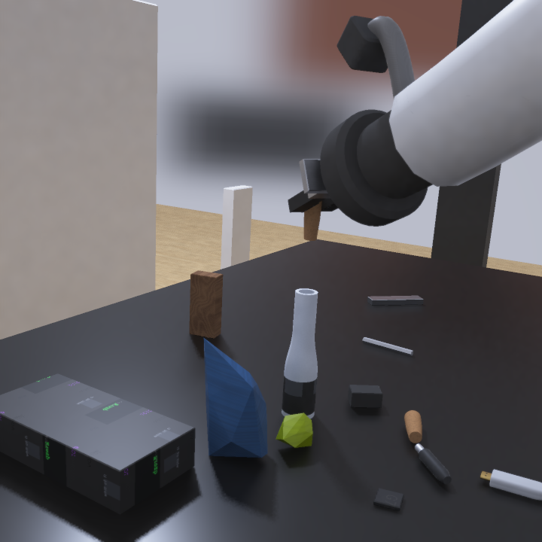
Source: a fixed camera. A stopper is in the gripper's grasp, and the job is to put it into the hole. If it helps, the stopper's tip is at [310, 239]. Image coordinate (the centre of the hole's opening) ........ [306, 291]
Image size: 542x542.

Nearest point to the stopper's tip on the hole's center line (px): [310, 239]
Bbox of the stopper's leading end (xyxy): [303, 237, 316, 240]
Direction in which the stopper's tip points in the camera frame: [-0.07, 0.95, 0.31]
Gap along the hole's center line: 41.5 mm
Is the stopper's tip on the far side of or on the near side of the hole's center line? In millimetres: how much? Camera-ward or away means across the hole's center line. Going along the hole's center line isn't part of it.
Unclear from this view: somewhere between 6.0 mm to the near side and 7.0 mm to the far side. I'd look again from closer, or from another side.
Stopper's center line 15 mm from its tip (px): [311, 219]
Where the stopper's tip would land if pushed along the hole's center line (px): [306, 291]
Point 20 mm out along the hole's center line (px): [308, 266]
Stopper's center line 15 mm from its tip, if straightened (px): [311, 219]
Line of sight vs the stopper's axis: 76°
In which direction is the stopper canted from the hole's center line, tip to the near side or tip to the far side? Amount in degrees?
3° to the far side
